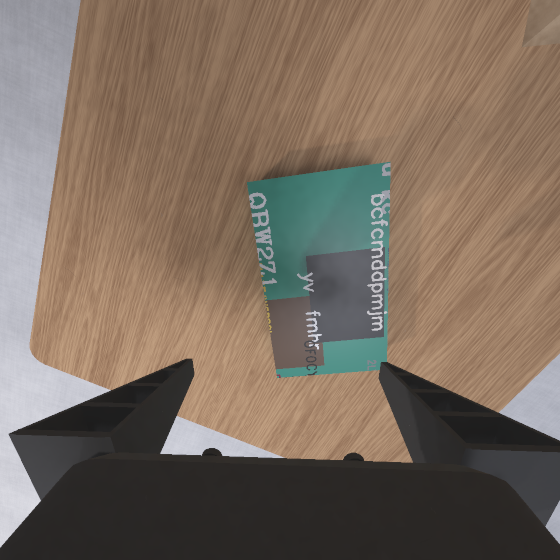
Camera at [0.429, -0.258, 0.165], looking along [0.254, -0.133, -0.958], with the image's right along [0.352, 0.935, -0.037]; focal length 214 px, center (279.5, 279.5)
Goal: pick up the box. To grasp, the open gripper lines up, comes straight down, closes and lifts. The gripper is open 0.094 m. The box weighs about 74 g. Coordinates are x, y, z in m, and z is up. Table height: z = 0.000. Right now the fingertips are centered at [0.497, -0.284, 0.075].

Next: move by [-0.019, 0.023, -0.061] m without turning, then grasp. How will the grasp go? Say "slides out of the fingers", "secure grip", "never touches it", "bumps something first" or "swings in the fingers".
bumps something first

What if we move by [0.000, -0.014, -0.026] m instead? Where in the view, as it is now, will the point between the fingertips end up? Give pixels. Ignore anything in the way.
[265, 346]

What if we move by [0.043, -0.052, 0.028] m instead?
[211, 513]

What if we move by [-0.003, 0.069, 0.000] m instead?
[424, 321]

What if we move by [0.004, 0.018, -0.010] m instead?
[318, 353]

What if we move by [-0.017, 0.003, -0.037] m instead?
[280, 307]

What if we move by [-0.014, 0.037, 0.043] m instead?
[393, 399]

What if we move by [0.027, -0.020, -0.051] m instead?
[273, 359]

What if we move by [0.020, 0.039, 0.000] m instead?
[370, 378]
